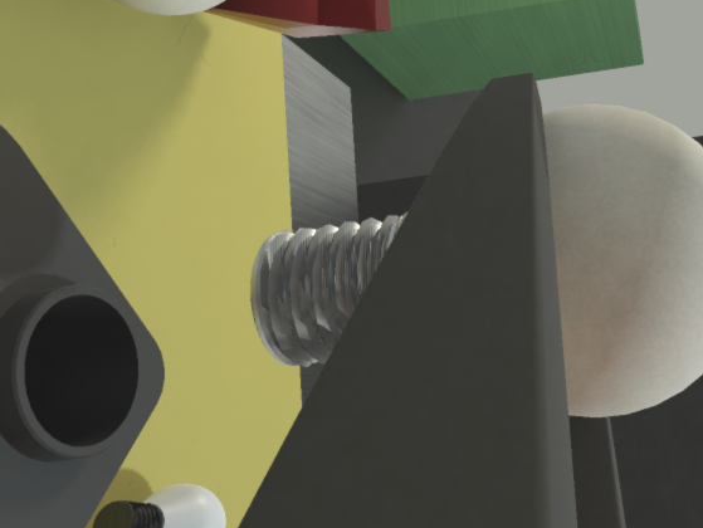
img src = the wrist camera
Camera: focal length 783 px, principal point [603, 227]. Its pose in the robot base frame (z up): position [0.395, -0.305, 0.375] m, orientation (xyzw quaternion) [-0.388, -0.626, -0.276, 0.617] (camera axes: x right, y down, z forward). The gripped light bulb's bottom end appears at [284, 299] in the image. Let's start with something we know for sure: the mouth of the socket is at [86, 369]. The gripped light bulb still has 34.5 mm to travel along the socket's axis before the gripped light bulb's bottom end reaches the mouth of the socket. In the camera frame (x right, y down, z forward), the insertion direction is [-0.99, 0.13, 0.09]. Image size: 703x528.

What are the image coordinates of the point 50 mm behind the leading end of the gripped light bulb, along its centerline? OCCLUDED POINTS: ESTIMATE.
[548, 265]
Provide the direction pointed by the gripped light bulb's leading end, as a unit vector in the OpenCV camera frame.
[-0.99, 0.13, 0.09]
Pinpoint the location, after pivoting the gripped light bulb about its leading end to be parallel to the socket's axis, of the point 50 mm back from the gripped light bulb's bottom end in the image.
[548, 264]
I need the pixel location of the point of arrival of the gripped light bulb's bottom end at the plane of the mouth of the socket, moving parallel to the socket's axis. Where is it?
[111, 321]
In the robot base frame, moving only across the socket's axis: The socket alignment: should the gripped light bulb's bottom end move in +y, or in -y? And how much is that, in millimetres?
-y, 2 mm
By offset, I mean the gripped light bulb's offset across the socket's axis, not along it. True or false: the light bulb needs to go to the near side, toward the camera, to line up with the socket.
True
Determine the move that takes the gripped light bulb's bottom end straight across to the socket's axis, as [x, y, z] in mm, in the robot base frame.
[10.6, -2.1, 0.0]
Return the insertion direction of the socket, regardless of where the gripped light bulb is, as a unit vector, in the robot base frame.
[0.00, 0.00, -1.00]
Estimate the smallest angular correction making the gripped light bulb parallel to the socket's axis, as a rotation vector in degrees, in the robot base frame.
[0, 0, 0]
